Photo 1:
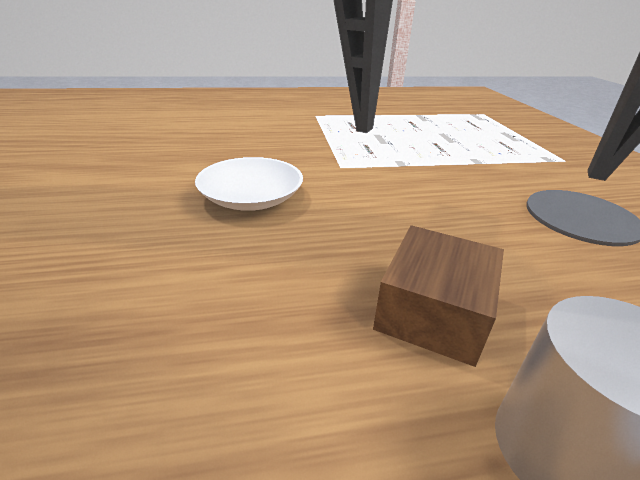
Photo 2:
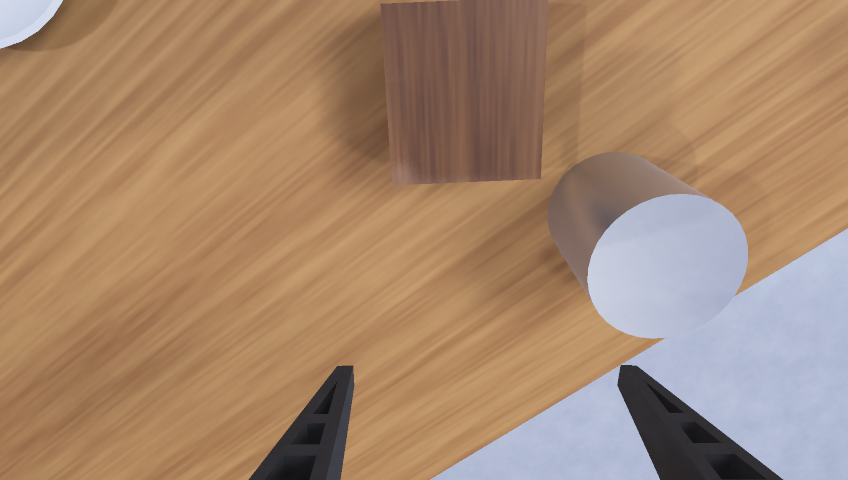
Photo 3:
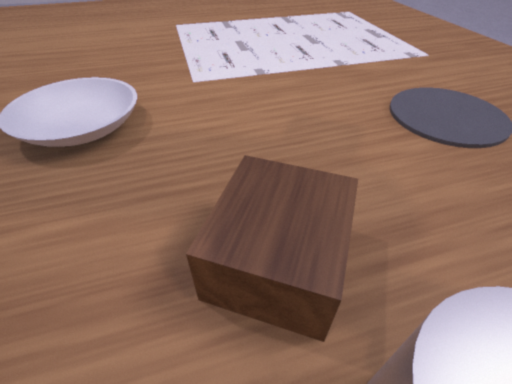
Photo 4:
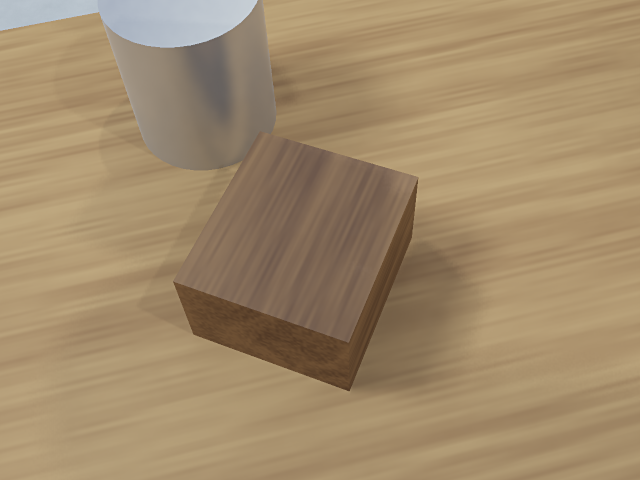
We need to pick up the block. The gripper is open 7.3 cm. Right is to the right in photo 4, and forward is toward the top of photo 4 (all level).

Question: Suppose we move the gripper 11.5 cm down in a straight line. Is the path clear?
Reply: No
